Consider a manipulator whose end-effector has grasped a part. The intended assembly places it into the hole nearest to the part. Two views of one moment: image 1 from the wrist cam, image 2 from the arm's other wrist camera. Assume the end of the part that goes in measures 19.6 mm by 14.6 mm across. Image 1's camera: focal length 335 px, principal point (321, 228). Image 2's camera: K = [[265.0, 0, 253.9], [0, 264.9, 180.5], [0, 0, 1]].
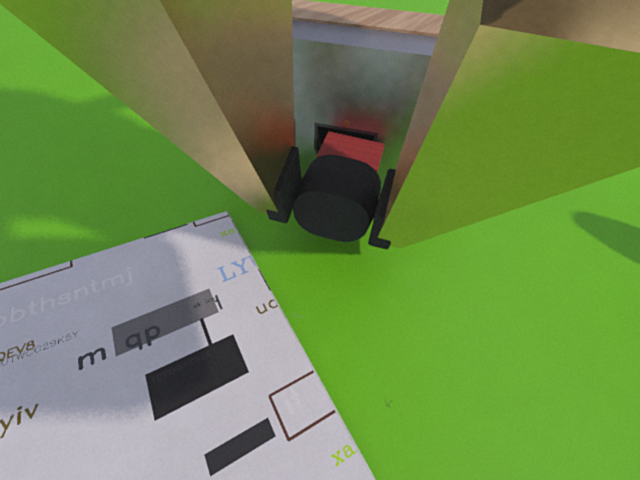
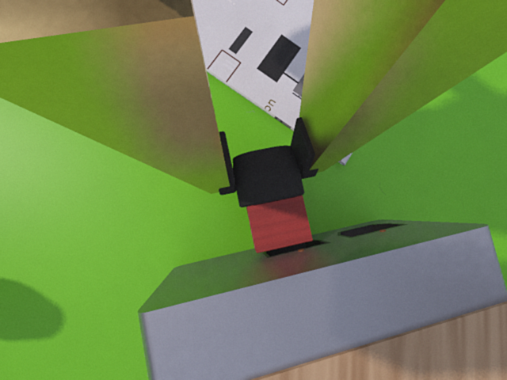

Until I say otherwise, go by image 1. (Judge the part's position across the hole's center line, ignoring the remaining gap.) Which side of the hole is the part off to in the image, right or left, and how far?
Right, 3.9 mm

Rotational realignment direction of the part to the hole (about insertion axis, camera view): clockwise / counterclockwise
counterclockwise
